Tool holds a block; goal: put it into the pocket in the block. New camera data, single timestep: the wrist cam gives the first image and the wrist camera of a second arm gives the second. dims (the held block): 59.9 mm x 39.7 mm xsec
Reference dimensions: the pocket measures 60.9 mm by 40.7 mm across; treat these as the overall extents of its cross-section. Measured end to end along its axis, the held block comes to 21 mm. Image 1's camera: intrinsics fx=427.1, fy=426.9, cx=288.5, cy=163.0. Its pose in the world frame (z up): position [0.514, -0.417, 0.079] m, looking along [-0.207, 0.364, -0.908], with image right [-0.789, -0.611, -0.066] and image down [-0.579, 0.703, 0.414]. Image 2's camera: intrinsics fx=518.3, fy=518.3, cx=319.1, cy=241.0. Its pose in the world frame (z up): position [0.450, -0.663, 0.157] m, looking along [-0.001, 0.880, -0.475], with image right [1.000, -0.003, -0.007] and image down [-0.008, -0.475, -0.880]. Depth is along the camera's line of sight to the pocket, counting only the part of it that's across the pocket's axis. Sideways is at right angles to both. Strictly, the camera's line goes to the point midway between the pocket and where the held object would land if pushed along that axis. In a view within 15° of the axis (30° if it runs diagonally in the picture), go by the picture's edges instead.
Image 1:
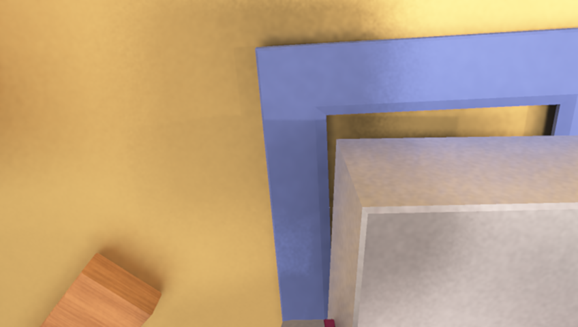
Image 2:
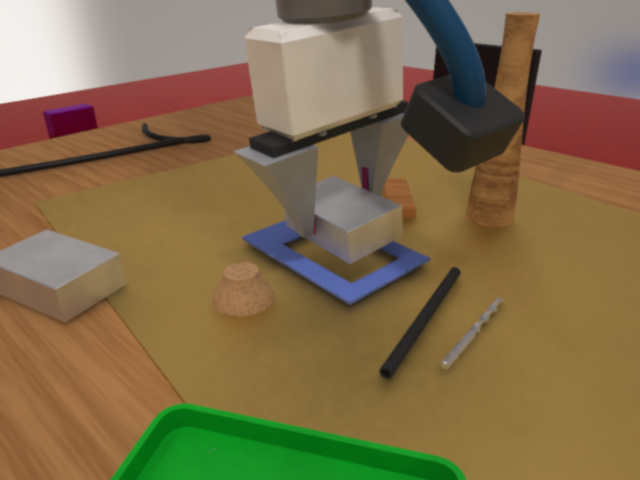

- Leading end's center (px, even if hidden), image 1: (437, 290)
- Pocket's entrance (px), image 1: (430, 253)
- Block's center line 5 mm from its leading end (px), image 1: (448, 311)
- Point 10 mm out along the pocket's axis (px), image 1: (443, 286)
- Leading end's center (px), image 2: (342, 231)
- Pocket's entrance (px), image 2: (339, 249)
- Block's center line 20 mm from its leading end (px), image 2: (339, 201)
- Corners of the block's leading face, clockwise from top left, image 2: (287, 226), (335, 204), (401, 236), (350, 264)
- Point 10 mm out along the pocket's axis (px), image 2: (339, 234)
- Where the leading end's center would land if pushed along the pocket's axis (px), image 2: (342, 248)
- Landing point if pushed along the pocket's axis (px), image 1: (423, 251)
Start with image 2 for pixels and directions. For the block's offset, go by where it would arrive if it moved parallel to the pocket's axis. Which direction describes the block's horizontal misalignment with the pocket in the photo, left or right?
Right
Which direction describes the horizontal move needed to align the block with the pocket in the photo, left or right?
Left
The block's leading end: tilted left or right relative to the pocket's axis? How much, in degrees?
Right, 5 degrees
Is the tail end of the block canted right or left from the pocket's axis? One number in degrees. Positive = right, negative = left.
-5
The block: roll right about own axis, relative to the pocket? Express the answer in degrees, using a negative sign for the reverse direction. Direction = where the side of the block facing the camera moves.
-4
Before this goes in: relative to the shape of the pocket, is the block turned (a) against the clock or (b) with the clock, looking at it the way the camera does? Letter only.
b
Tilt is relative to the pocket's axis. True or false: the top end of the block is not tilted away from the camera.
True
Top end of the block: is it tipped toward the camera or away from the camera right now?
toward
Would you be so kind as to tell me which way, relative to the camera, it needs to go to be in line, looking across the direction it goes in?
Toward the camera
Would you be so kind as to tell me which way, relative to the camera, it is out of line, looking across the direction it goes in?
Away from the camera
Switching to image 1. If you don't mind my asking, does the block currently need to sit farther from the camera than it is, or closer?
farther
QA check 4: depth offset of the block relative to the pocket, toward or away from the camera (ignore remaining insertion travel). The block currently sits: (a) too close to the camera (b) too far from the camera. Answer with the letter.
a
